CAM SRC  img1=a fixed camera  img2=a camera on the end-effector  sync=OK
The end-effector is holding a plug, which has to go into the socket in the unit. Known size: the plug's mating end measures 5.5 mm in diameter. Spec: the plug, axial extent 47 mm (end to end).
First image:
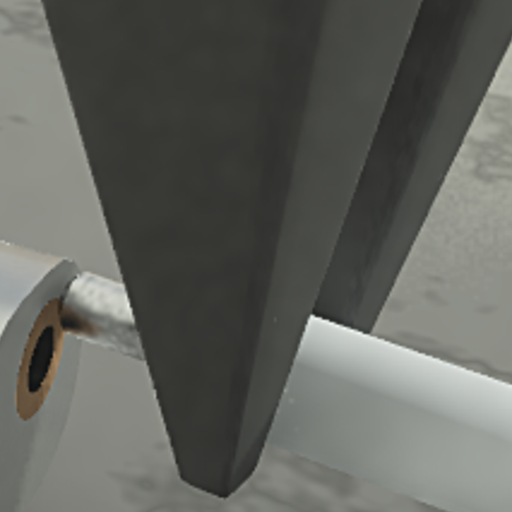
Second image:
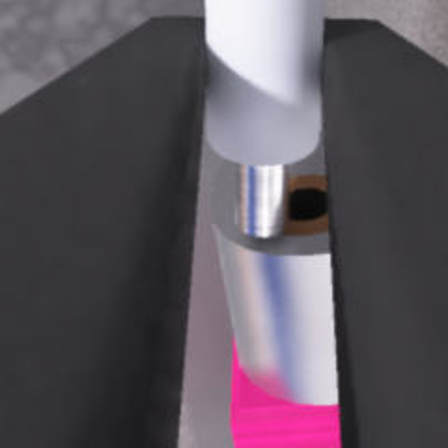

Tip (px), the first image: x=69, y=299
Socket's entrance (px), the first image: x=40, y=359
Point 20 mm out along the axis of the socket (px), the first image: x=269, y=424
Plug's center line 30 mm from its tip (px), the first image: x=398, y=419
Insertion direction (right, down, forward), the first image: [-0.88, -0.24, 0.41]
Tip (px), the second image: x=262, y=227
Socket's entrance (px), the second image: x=305, y=204
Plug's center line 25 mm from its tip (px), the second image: x=264, y=6
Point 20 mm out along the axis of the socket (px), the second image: x=280, y=35
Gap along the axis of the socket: 0.4 mm
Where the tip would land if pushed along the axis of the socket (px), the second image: x=262, y=230
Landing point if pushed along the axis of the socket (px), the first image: x=64, y=298
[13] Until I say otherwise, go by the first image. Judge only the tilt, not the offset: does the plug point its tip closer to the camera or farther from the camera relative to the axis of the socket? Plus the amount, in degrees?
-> Farther, 7.0 degrees
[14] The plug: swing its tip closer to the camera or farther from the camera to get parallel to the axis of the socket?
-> Closer
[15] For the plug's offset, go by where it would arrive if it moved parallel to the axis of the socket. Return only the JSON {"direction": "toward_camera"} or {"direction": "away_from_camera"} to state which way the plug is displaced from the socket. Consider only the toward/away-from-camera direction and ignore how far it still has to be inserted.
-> {"direction": "away_from_camera"}
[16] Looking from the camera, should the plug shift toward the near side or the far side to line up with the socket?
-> Near side
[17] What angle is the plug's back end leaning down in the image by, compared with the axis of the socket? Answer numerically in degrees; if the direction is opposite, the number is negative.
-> 4.3
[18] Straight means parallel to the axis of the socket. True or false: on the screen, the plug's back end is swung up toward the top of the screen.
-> False
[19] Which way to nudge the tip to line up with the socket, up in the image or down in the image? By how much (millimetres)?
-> Down, 5.5 mm
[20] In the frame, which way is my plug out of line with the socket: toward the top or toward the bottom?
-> top
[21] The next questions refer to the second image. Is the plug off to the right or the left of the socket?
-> It's off to the left.
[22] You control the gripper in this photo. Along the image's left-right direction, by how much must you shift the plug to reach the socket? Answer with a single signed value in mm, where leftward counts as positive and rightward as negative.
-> -4.7 mm
